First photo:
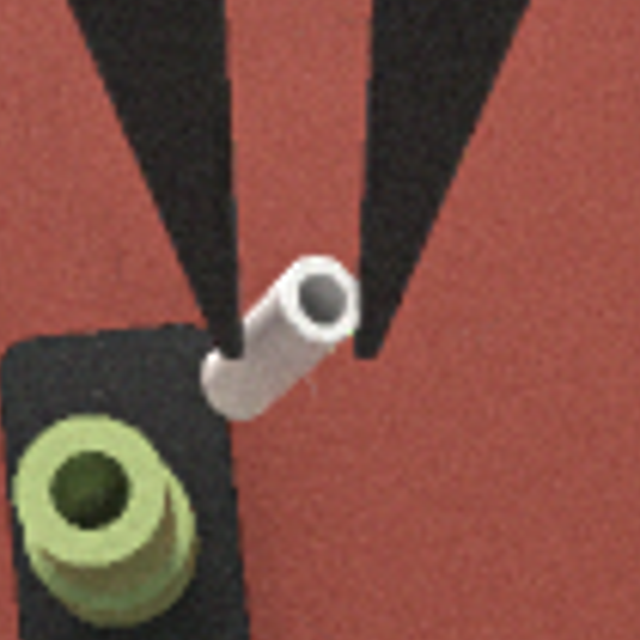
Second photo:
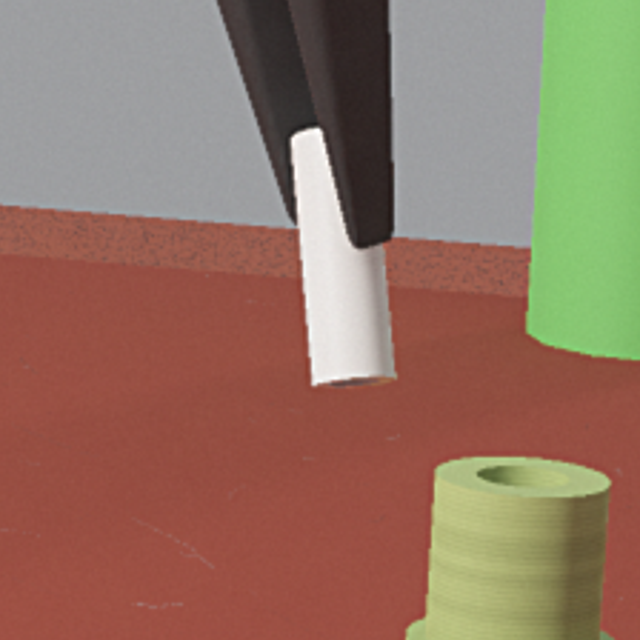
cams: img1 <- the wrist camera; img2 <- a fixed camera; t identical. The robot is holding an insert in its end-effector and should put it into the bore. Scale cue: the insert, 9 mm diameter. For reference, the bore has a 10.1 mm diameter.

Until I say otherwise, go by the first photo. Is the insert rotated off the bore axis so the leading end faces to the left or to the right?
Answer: Left
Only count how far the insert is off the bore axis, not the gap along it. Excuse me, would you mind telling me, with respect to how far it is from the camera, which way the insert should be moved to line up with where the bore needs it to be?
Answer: Nearer the camera
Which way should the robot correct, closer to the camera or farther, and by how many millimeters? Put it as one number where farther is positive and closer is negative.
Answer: -5.9 mm
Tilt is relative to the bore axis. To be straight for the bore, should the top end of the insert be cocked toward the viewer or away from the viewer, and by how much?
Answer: Away from the viewer, 6.6°
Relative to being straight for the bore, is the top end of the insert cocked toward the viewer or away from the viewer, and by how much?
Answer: Toward the viewer, 6.6°
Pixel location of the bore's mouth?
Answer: [90, 490]
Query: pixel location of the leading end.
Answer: [238, 382]
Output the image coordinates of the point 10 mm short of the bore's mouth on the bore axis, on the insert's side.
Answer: [79, 466]
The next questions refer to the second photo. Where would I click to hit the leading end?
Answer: [354, 382]
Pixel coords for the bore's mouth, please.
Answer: [523, 476]
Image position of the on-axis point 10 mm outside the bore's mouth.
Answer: [529, 384]
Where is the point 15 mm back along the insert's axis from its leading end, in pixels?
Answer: [342, 247]
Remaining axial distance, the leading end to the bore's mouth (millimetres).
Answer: 6.8 mm
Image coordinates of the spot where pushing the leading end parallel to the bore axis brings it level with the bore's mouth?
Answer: [350, 443]
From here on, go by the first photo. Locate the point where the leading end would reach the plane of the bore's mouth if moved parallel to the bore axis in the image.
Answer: [240, 401]
